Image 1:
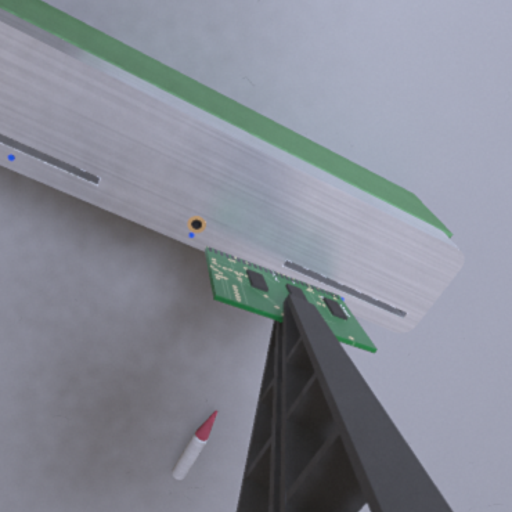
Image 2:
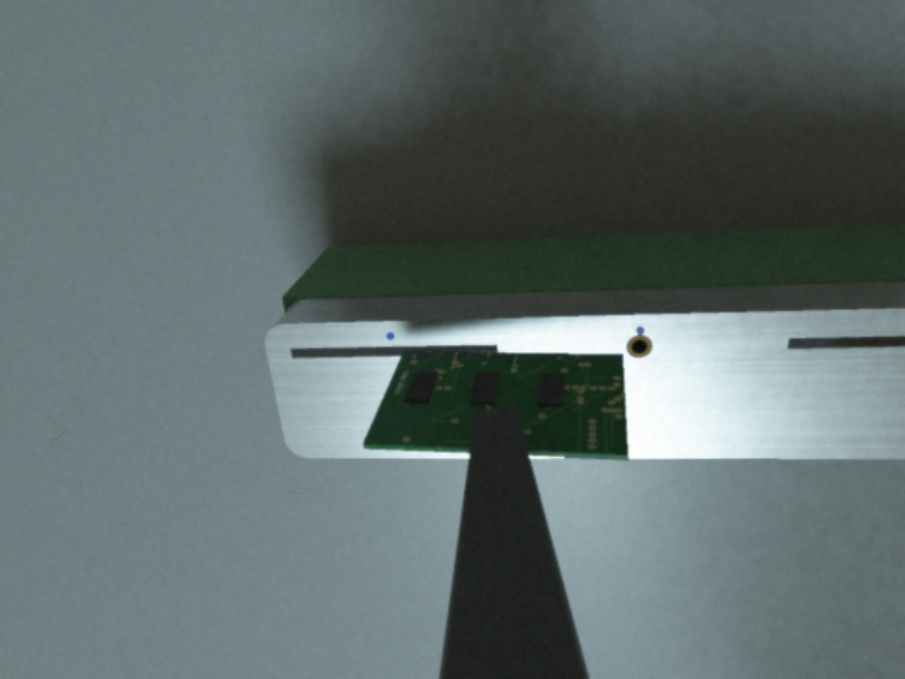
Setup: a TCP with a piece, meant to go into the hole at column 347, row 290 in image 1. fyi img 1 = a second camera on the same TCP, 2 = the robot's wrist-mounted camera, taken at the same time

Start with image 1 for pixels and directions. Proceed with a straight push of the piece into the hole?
No. Tilt the piece's back end 9° left, pivoting on its leading end. Shift the piece 22.7 mm right and 18.7 mm to the far side. Then guide it straight in.
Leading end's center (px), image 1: (275, 273)
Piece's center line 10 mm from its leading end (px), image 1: (281, 286)
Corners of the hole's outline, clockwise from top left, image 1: (286, 260), (407, 313), (403, 318), (283, 265)
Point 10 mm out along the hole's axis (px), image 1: (353, 305)
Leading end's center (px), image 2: (510, 354)
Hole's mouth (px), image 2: (392, 351)
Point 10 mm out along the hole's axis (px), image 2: (384, 370)
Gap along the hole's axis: 6.9 mm
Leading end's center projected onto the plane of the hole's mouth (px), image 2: (510, 341)
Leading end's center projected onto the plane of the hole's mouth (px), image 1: (273, 263)
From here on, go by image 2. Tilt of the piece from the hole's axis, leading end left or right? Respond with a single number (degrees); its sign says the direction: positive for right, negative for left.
3
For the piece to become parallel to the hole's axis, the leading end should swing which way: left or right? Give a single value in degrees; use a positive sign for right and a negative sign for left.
-3
